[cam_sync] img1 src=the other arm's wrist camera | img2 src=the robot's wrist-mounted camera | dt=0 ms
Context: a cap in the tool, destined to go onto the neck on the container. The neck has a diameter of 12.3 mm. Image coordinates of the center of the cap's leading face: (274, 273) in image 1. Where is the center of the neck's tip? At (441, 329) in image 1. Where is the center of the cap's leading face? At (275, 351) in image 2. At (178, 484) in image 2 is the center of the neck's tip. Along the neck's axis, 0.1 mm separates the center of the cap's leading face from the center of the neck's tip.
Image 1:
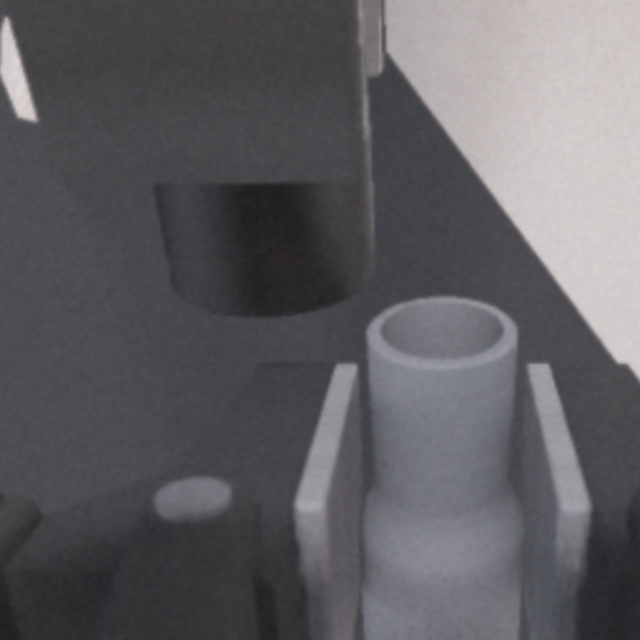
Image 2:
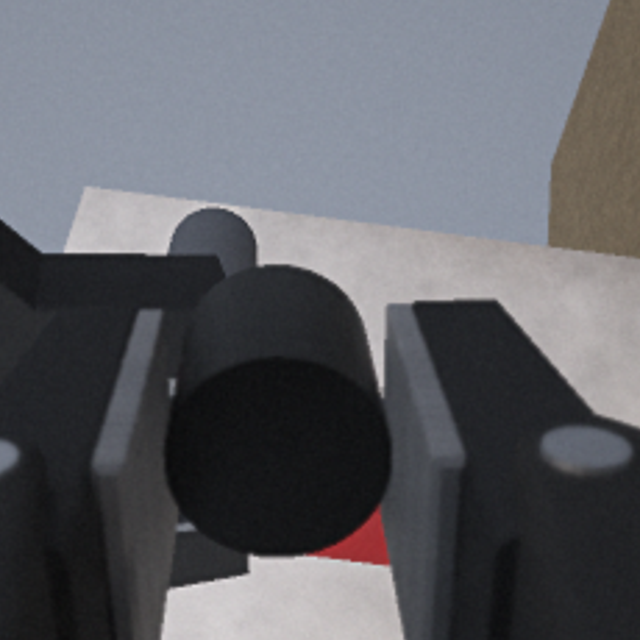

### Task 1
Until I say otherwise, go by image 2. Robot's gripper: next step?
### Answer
Move the cap 9.0 mm left and 16.5 mm away from the camera. Then push it straight on.
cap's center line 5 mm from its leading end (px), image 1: (268, 220)
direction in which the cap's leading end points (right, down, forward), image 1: [0.02, 0.81, 0.59]
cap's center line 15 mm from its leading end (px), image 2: (276, 418)
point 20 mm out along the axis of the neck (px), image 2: (161, 596)
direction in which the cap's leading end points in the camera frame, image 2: [0.02, -0.45, 0.89]
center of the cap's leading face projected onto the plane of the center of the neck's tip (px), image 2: (275, 351)
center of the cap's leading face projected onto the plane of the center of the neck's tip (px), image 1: (274, 274)
